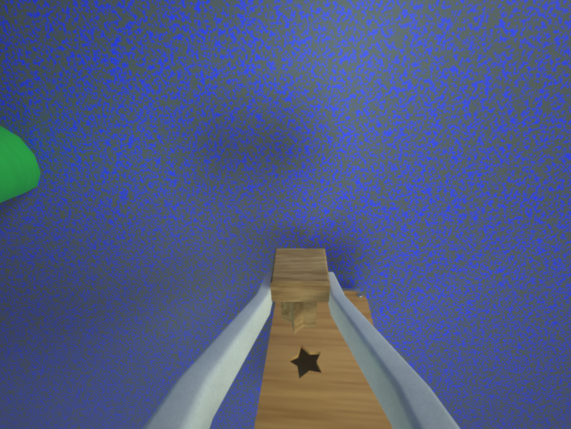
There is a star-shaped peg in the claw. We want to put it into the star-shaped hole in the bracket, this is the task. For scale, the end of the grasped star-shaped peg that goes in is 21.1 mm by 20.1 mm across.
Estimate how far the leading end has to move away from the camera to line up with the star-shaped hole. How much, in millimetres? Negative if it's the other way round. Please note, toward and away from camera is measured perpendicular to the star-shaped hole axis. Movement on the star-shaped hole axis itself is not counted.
-5.7

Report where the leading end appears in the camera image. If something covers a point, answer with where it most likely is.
[300, 319]

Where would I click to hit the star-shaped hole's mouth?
[306, 360]

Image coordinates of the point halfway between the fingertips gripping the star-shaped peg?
[300, 281]

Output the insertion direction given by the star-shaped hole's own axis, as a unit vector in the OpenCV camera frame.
[0.04, 0.89, 0.46]

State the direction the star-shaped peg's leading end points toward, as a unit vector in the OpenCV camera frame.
[0.03, 0.87, 0.49]

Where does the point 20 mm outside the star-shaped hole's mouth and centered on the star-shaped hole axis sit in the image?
[305, 339]

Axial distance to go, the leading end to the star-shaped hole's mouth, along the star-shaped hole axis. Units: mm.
29.8 mm

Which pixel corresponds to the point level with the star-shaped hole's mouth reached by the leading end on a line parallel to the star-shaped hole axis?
[301, 352]

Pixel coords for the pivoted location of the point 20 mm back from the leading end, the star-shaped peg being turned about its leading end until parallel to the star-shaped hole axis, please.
[299, 294]
